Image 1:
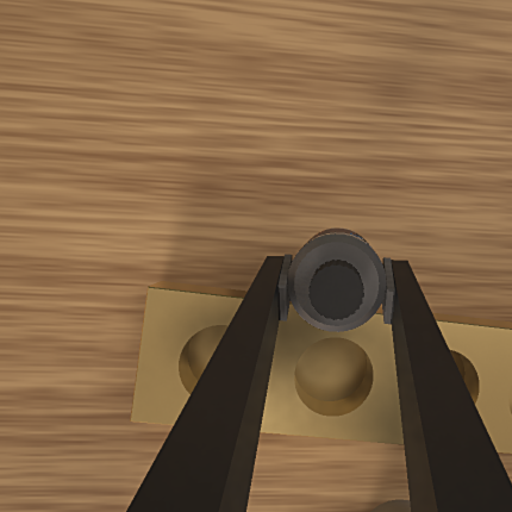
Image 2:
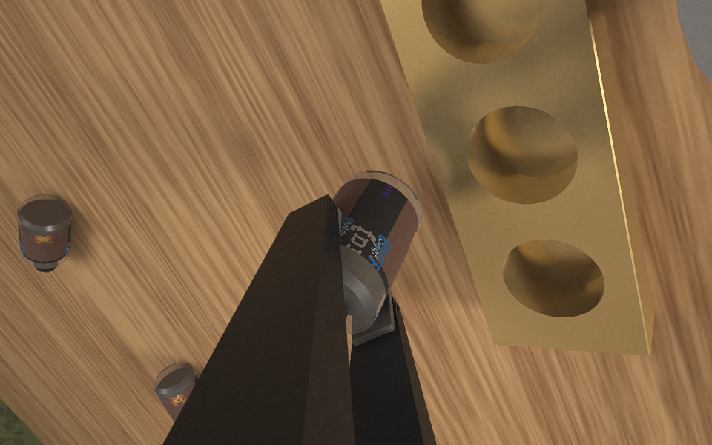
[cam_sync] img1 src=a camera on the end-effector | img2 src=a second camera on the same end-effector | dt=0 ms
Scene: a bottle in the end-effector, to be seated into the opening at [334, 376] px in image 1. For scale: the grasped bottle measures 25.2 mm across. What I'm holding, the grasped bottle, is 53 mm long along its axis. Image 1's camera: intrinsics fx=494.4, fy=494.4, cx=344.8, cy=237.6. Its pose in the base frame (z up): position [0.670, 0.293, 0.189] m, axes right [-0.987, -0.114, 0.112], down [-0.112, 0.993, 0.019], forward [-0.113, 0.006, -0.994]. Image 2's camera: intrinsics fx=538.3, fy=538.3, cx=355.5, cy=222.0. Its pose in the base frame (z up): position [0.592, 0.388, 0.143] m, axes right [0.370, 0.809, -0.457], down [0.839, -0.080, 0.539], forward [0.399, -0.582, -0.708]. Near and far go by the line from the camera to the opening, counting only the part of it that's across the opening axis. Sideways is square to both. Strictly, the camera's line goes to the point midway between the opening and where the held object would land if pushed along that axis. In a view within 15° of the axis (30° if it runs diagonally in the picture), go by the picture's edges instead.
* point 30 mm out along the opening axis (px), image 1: [343, 407]
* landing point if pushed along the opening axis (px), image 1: [335, 263]
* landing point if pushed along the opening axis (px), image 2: [393, 189]
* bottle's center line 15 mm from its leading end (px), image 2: [363, 235]
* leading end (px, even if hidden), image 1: [337, 265]
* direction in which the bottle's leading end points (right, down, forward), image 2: [0.38, -0.61, 0.70]
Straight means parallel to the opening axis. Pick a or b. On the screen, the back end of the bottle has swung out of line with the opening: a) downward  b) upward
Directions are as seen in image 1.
a
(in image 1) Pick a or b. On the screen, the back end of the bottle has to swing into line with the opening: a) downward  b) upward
b
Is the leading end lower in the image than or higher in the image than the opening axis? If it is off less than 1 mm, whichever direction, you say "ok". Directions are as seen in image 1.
higher
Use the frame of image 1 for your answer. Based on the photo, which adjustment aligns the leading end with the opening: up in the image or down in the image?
down
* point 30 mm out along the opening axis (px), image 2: [485, 220]
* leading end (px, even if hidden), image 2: [382, 202]
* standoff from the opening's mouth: 7.9 mm
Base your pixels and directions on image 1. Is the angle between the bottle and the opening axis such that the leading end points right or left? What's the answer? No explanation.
right
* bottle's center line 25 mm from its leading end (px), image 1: [337, 275]
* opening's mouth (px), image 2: [519, 157]
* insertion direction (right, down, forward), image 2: [0.46, -0.54, 0.71]
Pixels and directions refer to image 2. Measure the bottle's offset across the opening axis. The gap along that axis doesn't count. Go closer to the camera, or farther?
Closer.
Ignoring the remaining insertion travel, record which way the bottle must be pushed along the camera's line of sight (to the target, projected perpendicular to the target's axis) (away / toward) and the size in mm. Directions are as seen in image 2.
Toward, 32.0 mm
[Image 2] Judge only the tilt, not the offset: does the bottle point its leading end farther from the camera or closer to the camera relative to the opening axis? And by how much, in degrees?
1 degree closer
